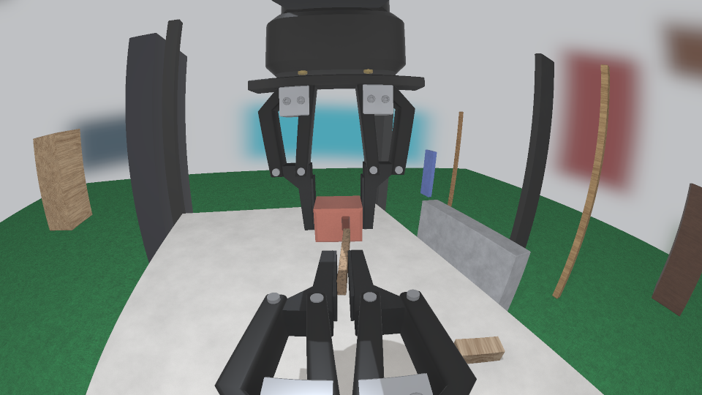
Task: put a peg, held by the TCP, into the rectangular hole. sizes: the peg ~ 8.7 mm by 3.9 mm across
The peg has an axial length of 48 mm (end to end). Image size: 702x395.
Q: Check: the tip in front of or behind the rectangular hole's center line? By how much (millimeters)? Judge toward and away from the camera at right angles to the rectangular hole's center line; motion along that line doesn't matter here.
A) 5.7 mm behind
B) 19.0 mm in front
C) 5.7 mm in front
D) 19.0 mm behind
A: A
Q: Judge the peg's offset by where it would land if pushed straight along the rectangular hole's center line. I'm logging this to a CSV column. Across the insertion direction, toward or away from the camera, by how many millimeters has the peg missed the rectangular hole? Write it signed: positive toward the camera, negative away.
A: -5.7
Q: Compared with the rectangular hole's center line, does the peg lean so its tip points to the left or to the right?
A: right
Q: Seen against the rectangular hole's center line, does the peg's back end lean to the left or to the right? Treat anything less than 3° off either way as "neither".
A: left
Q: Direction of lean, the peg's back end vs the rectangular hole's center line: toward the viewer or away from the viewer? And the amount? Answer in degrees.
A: 0°
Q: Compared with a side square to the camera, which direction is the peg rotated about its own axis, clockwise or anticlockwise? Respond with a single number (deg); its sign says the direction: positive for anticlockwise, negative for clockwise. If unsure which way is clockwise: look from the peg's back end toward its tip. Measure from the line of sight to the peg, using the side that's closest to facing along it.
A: +6
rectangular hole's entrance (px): (345,223)
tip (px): (346,235)
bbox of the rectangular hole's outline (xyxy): [341, 215, 350, 231]
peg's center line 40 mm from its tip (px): (342,275)
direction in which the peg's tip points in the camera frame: [0.05, -0.34, 0.94]
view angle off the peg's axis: 28°
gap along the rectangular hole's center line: 4.0 mm
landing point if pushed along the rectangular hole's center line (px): (346,232)
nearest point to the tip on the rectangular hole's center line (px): (346,226)
